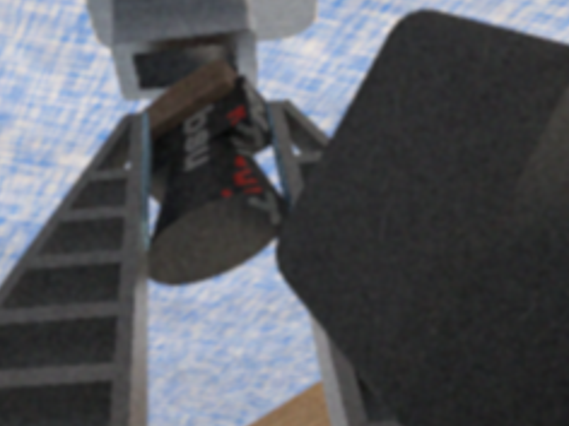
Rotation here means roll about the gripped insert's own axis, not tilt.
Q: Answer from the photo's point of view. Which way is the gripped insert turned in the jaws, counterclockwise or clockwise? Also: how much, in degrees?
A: Counterclockwise, 32°
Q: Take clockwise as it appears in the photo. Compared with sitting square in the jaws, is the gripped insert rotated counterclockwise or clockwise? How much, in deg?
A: Counterclockwise, 32°
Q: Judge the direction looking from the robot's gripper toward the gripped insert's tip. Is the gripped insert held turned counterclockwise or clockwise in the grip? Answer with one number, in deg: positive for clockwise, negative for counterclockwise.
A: -32
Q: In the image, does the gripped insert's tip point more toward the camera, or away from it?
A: Away
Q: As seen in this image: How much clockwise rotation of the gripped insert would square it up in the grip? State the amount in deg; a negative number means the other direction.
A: 32
